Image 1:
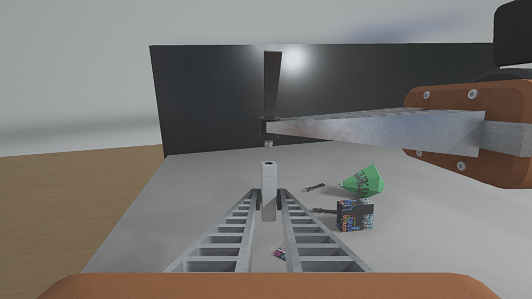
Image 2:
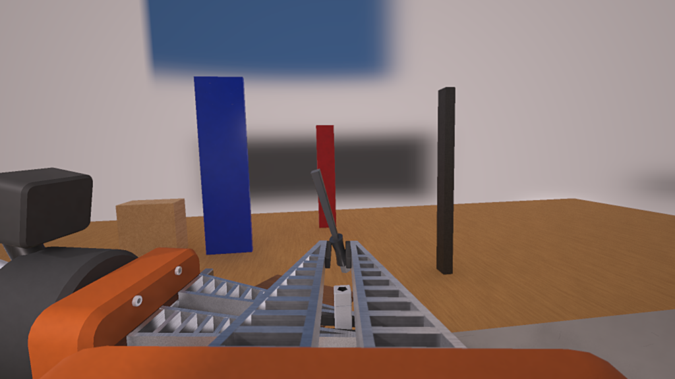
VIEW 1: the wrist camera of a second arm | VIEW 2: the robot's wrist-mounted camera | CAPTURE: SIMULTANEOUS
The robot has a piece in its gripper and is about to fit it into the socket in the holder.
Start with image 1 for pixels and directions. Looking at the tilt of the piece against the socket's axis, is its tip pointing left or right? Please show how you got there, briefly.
Tip at (268, 146)
50 mm back along its center line: (272, 56)
If it were straight, that would be at (268, 56)
The difference has a component of 4.0 px right
At about 1.94 px/mm, that's 4.0 / 1.94 = 2.1 mm
Its rear end leans asin(2.1 / 50) = 2° that way, so its tip points left
Answer: Left
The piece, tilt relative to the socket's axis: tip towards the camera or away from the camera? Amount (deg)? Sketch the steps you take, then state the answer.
If it were straight, the piece would be seen about 77° from end-on
It's seen about 63° from end-on
Its rear end leans 77 - 63 = 14° towards the camera, so its tip points away from the camera
Answer: Away, 14°
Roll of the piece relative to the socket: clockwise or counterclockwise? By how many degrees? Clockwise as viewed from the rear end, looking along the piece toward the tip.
Can't tell exactly from this view: probably between 12° clockwise and 18° counterclockwise. A closer look or another angle would help.
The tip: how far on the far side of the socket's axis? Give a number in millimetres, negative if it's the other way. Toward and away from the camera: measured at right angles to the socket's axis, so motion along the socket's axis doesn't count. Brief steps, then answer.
Image 1: tip at (268, 146), socket at (268, 163)
Image 2: tip at (346, 270), socket at (342, 288)
Let g be the gap along the axis, d the offset away from image 1's camera, and s the offset to the right in image 1
s ≈ -0.4 mm
In image 1 it looks 9.7 mm out along the axis: 0.96 g + 0.28 d = 9.7
In image 2 it looks 2.2 mm across the axis (right is positive): 1.0 d - 0.08 s = 2.2
Solving: g = 9.5 mm, d = 2.2 mm
Answer: 2.2
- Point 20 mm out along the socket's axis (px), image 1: (268, 129)
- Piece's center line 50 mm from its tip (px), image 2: (316, 176)
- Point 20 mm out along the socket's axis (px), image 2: (341, 251)
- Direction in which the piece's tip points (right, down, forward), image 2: [0.28, 0.94, 0.17]
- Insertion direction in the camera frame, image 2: [0.02, 0.99, 0.15]
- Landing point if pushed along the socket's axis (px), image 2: (346, 288)
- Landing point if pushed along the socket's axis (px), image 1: (268, 162)
